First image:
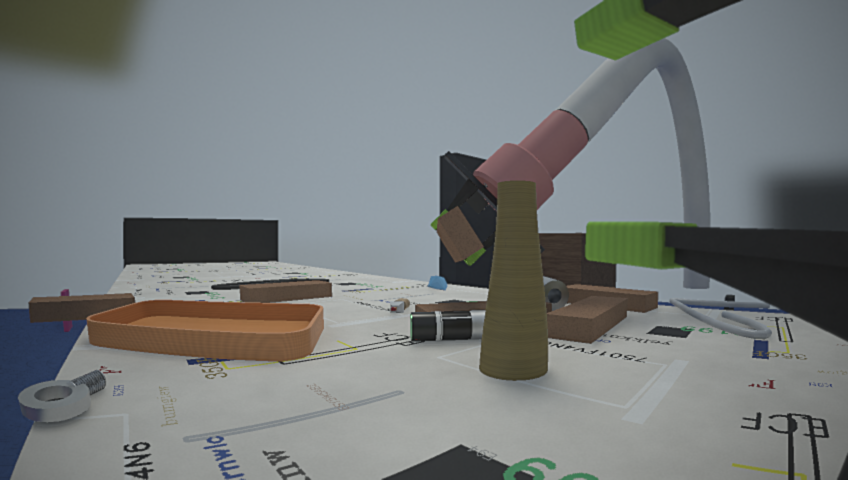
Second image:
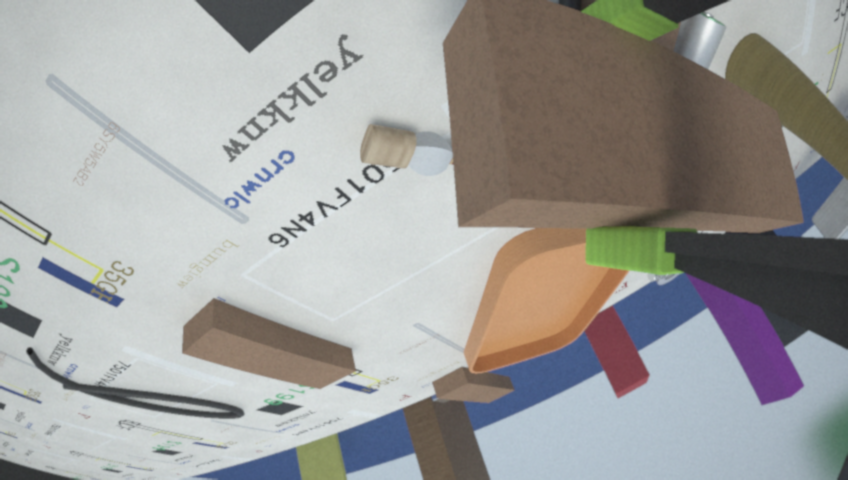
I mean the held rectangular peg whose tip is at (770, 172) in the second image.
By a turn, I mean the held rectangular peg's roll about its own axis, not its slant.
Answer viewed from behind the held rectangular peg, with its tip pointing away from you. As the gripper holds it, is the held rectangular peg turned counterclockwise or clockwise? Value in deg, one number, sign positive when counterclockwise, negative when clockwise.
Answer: 12
